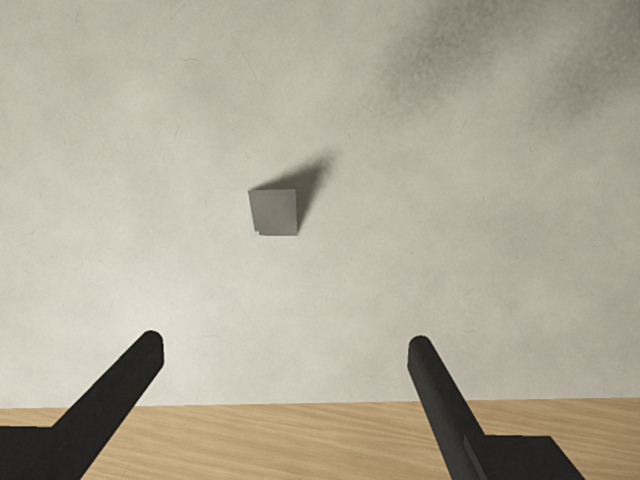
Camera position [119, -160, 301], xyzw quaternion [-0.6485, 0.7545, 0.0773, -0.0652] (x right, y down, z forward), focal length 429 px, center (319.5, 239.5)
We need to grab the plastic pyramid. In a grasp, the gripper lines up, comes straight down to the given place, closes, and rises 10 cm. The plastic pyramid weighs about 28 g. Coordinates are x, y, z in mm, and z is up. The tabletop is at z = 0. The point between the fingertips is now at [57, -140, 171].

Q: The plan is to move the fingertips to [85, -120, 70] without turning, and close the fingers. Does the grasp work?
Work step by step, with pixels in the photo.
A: Open fingertips: [183, 224] and [328, 227]
Their height above the table: 70 mm
Way in: clear.
The fingers overlap it by 6 mm from their tips.
Width at the pads: 3 mm
Once gripped, the pads press on it about 10° from head-on.
Weight: about 28 g
Center of mass: [269, 217], 0 mm horizontally from the middle of where it's gripped
The pads can hold that.
Answer: Yes.
